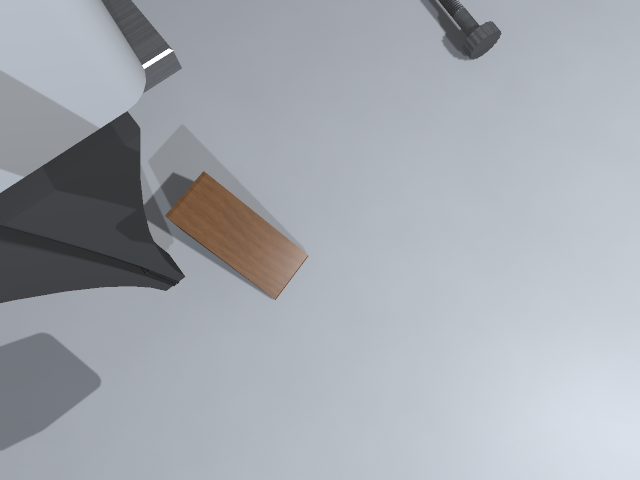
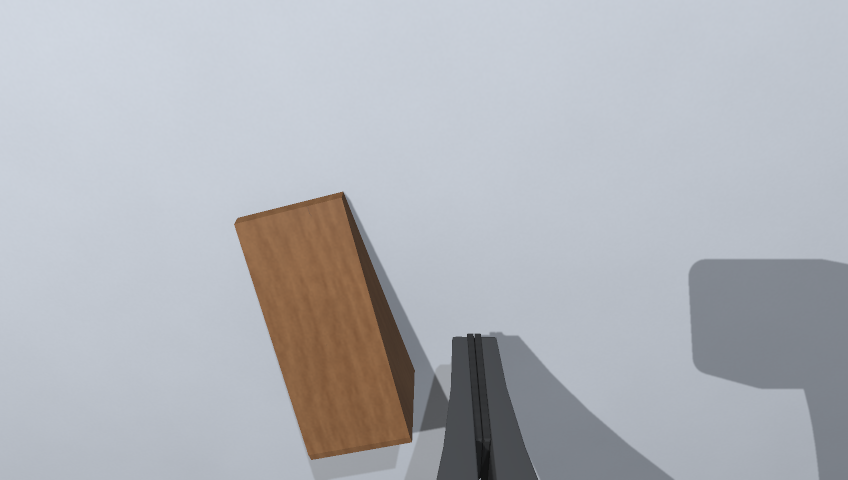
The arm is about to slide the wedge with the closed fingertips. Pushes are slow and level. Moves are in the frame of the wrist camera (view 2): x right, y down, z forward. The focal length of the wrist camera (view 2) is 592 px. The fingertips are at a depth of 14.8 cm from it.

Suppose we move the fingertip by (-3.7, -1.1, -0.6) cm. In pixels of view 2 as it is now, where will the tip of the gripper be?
(318, 312)

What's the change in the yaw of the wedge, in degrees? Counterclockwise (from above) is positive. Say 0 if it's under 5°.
26
